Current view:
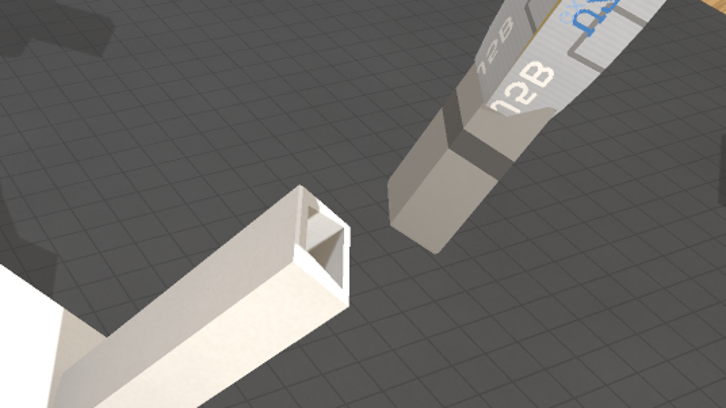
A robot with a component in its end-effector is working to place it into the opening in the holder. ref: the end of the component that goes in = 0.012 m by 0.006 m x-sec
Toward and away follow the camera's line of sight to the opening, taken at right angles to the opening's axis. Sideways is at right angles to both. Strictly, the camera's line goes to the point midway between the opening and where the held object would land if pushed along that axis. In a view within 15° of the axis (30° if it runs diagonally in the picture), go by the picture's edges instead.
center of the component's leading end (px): (410, 214)
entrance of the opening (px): (325, 242)
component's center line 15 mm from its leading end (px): (491, 110)
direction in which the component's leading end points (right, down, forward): [-0.42, 0.63, 0.65]
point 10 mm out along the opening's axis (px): (382, 200)
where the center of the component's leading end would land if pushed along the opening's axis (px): (307, 287)
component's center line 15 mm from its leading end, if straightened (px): (522, 135)

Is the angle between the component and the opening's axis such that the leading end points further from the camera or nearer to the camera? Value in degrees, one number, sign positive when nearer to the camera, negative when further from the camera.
-6

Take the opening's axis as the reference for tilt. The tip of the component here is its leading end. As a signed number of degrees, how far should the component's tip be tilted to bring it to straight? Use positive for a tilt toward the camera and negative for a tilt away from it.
+6°

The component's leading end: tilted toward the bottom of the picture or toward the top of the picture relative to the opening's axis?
down

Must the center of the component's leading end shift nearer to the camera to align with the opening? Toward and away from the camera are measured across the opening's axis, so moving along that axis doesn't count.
no

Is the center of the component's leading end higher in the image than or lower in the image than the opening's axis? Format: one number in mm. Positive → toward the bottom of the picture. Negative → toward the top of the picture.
3
